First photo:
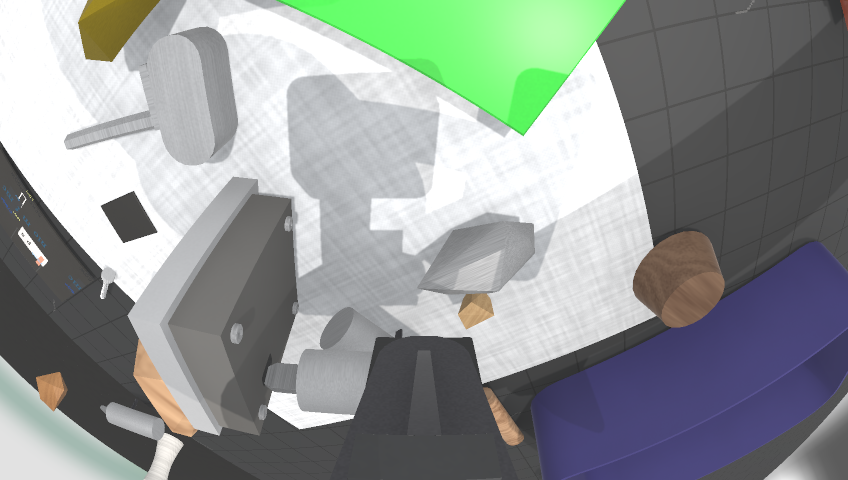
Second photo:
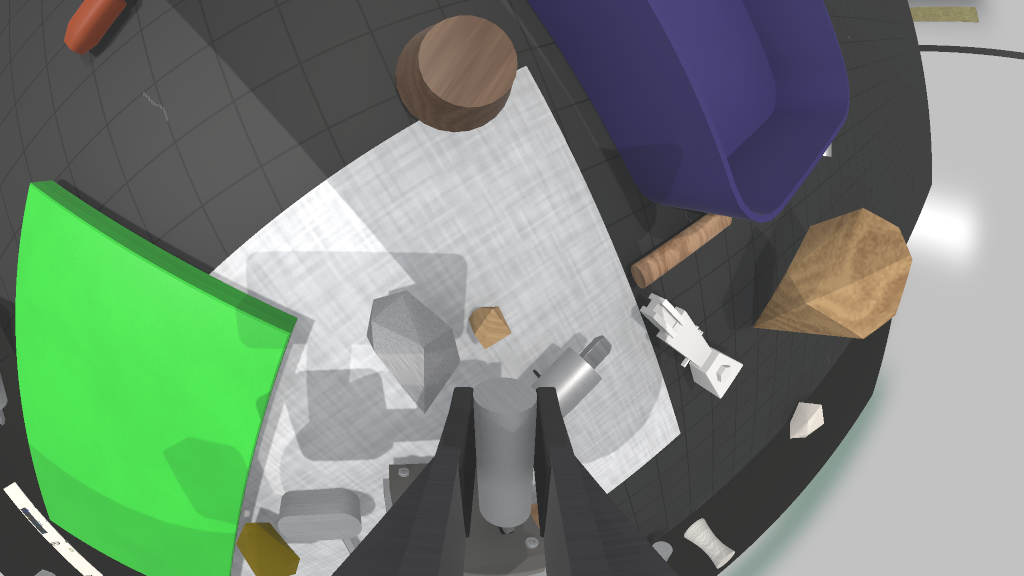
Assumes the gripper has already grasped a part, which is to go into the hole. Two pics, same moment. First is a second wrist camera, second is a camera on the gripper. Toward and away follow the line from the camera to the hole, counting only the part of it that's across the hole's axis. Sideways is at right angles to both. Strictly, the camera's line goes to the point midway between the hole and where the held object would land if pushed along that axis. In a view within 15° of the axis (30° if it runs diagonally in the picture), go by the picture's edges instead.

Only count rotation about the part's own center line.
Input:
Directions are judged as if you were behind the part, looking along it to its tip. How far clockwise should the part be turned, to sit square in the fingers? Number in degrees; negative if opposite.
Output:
27.1
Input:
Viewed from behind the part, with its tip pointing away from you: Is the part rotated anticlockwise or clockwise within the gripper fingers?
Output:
anticlockwise
